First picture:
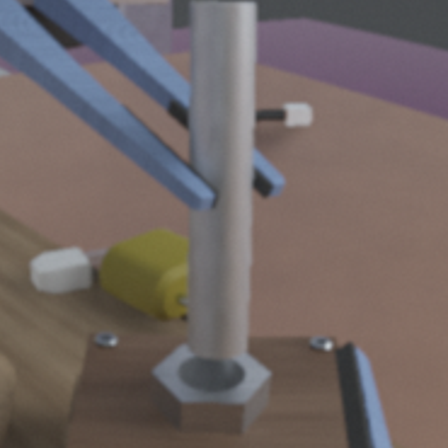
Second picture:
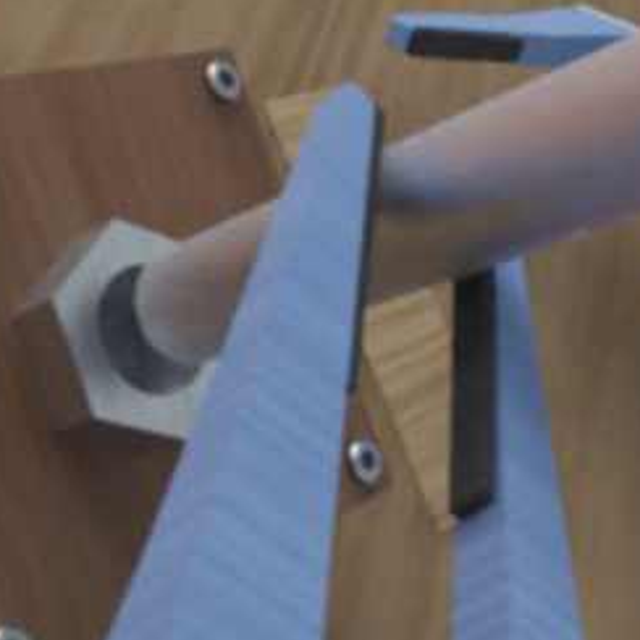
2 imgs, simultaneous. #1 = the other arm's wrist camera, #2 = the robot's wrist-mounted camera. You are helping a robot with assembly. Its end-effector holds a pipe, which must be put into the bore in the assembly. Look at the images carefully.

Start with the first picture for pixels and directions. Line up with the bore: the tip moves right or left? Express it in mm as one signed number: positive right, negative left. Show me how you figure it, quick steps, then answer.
Tip at (217, 346), bore at (211, 372)
Gap along the axis ≈ 7.5 mm
Pushed straight in, it lands at (215, 372)
Its miss has a component of 4.3 px right
Scale that way ≈ 4.03 px/mm
Offset = 4.3 / 4.03 = 1.1 mm
Answer: -1.1
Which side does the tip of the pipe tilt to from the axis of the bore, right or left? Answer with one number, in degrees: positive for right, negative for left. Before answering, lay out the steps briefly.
Tip at (217, 346)
50 mm back along its center line: (221, 144)
If it were straight, that would be at (227, 151)
The difference has a component of 6.3 px left
At about 4.47 px/mm, that's 6.3 / 4.47 = 1.4 mm
Its back end leans asin(1.4 / 50) = 2° that way, so its tip points right
Answer: 2
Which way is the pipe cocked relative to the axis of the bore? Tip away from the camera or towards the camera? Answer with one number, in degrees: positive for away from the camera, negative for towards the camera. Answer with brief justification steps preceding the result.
If it were straight, the pipe would be seen about 59° from end-on
It's seen about 66° from end-on
Its back end leans 66 - 59 = 7° away from the camera, so its tip points towards the camera
Answer: -7
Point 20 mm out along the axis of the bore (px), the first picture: (215, 302)
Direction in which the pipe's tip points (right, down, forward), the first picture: [0.00, 0.97, 0.23]
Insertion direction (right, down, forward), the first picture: [-0.02, 0.94, 0.35]
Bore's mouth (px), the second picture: (154, 329)
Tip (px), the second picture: (188, 305)
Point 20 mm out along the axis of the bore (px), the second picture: (260, 285)
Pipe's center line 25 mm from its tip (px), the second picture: (312, 256)
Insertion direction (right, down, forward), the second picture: [-0.73, 0.34, 0.60]
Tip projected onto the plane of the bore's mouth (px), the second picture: (150, 321)
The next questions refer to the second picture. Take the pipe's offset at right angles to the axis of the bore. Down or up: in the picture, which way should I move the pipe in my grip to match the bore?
down
